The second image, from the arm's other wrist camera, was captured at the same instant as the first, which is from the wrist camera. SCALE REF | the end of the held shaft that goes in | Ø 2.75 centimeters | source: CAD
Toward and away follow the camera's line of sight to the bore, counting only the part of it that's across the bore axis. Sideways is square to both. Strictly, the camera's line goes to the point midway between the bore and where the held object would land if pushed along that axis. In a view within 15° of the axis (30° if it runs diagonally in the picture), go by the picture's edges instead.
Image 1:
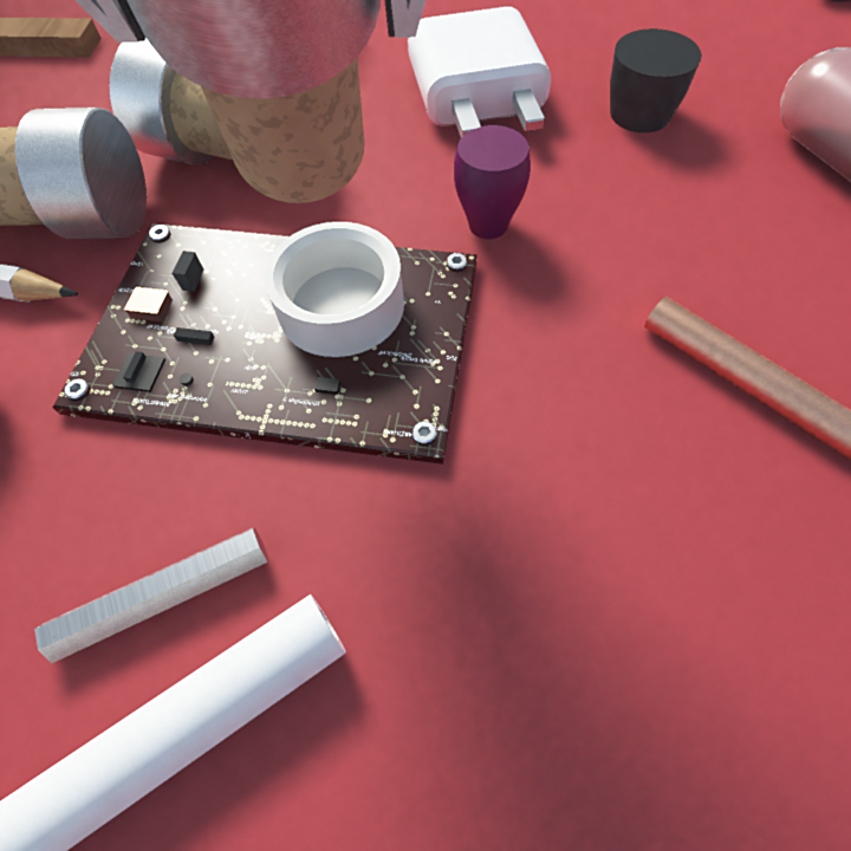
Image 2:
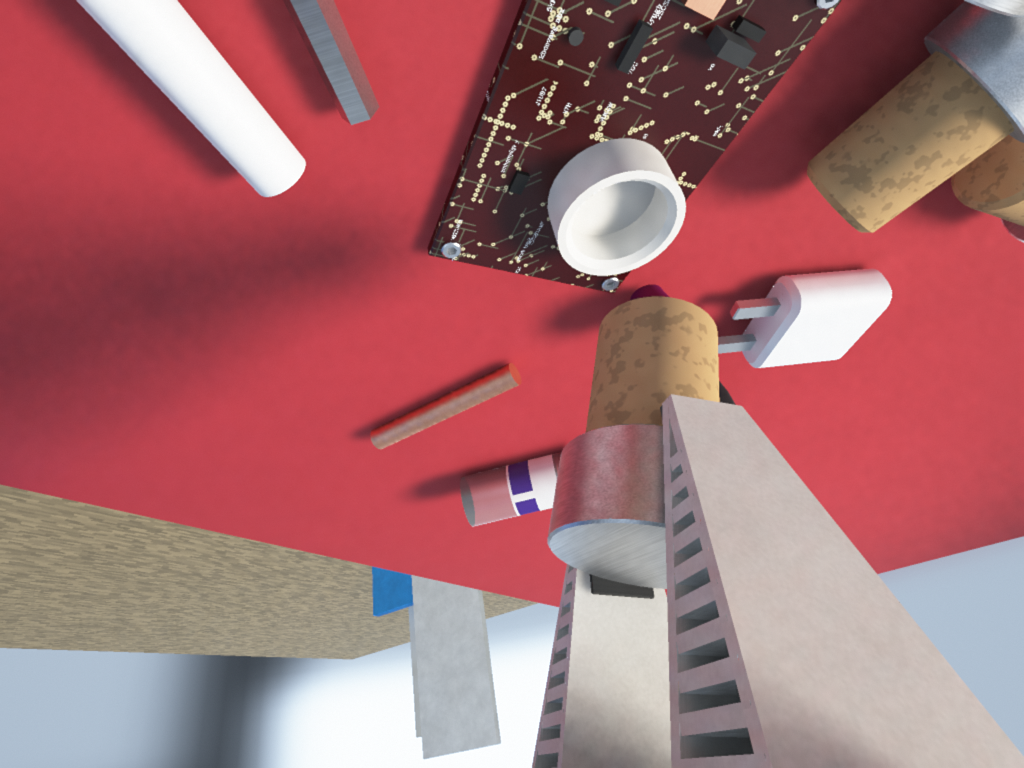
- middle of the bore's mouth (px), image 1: (332, 269)
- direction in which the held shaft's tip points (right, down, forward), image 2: [0.19, -0.82, 0.55]
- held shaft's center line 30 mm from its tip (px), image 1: (269, 31)
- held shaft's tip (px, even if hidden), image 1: (299, 148)
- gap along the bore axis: 37.6 mm
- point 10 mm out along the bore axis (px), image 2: (631, 252)
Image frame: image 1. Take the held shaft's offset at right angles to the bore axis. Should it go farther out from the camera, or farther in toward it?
Farther out from the camera, 1.8 mm.
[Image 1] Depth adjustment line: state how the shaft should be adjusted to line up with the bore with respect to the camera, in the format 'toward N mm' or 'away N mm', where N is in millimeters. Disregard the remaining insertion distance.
away 1.8 mm
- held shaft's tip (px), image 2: (656, 330)
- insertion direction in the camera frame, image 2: [-0.16, -0.82, 0.55]
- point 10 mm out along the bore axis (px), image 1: (325, 241)
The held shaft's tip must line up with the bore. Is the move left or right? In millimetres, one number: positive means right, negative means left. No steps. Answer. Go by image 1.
0.5
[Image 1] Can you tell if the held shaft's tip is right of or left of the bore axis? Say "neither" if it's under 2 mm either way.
neither
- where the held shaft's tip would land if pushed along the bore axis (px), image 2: (615, 227)
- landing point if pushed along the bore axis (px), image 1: (331, 275)
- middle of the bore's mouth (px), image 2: (621, 228)
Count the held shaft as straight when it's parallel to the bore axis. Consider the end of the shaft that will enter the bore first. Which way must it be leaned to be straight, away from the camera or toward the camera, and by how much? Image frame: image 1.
Toward the camera, 20.2°
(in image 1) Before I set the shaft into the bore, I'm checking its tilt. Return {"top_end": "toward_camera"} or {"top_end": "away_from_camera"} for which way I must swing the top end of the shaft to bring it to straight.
{"top_end": "away_from_camera"}
